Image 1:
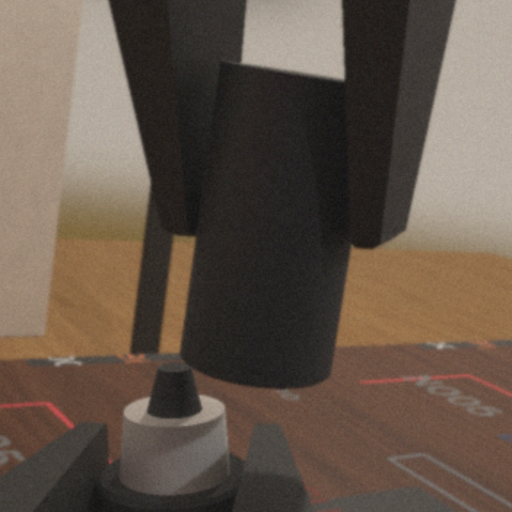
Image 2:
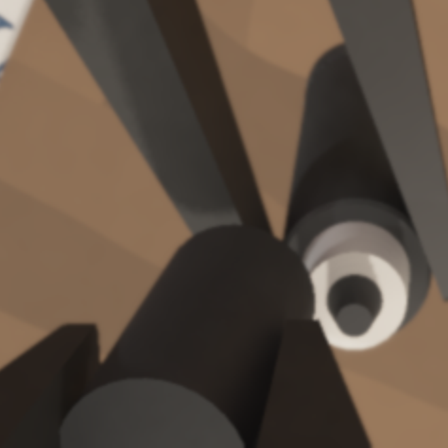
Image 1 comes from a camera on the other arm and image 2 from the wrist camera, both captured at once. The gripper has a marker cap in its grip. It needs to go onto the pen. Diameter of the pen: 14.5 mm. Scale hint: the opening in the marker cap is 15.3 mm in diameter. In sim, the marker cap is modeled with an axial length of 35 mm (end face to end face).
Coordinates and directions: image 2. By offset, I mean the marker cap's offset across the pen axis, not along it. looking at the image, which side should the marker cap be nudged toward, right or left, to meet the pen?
right
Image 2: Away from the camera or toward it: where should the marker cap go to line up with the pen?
Away from it
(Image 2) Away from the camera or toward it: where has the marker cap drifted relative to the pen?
Toward it
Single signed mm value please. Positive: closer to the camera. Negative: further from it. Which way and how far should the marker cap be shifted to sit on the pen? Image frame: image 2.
-3.1
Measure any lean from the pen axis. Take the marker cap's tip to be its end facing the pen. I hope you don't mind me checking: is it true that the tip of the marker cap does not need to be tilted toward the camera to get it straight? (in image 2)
Yes
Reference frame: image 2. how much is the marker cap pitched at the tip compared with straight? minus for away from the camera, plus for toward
+3°
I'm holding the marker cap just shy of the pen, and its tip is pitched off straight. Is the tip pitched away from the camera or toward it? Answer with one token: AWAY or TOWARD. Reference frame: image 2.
TOWARD
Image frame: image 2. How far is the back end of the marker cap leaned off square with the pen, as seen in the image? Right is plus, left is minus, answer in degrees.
-8°
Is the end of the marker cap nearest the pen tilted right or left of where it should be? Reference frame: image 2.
right
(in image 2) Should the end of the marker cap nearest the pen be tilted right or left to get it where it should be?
left
